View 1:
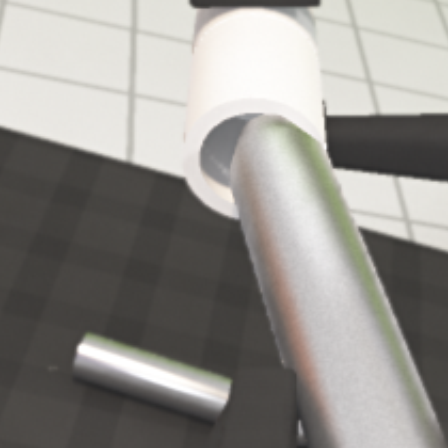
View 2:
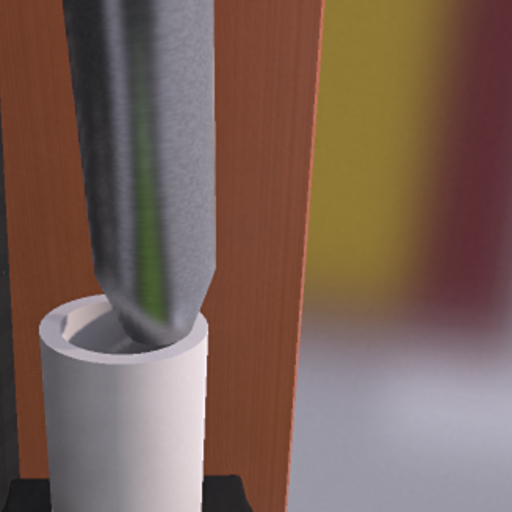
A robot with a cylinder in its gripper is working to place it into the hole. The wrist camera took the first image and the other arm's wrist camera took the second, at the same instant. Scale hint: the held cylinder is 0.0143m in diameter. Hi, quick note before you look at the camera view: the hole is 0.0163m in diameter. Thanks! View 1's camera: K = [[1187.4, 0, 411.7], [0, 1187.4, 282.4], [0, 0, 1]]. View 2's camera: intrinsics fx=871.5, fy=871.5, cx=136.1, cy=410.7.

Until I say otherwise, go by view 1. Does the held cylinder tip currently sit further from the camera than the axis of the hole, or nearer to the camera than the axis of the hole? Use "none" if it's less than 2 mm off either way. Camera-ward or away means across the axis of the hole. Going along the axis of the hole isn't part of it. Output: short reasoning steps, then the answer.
View 1: tip at (267, 138), hole at (254, 161)
View 2: tip at (158, 324), hole at (123, 325)
Let g be the gap along the axis, d the offset away from view 1's camera, and s the offset to the right in view 1
s ≈ 1.8 mm
In view 1 it looks -3.3 mm out along the axis: 0.53 g + 0.85 d - 0.01 s = -3.3
In view 2 it looks 0.0 mm out along the axis: 0.91 g + 0.03 d - 0.42 s = 0.0
Solving: g = 1.0 mm, d = -4.5 mm
=> nearer
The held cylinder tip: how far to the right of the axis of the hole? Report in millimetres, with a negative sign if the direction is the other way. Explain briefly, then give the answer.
Tip at (267, 138), hole at (254, 161)
Gap along the axis ≈ 1.0 mm
Pushed straight in, it lands at (267, 135)
Its miss has a component of 12.7 px to the right
Scale that way ≈ 6.89 px/mm
Offset = 12.7 / 6.89 = 1.8 mm
=> 1.8
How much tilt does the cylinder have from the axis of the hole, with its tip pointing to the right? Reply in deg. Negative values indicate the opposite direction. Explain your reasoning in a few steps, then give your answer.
Tip at (267, 138)
50 mm back along its center line: (353, 381)
If it were straight, that would be at (269, 370)
The difference has a component of 84.4 px to the right
At about 8.87 px/mm, that's 84.4 / 8.87 = 9.5 mm
Its back end leans asin(9.5 / 50) = 11° that way, so its tip points to the left
=> -11
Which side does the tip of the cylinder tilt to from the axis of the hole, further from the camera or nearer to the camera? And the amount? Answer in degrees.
3 deg nearer
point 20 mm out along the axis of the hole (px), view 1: (254, 240)
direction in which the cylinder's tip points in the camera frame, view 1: [-0.28, -0.64, 0.71]
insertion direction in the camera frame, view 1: [-0.10, -0.61, 0.78]
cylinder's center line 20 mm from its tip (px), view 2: (149, 173)
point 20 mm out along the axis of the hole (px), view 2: (121, 165)
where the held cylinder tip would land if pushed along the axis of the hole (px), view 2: (158, 332)
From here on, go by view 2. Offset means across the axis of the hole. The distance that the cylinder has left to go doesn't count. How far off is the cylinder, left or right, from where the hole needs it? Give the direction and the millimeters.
4.4 mm right
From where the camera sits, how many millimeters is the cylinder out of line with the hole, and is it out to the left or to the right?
4.4 mm, to the right
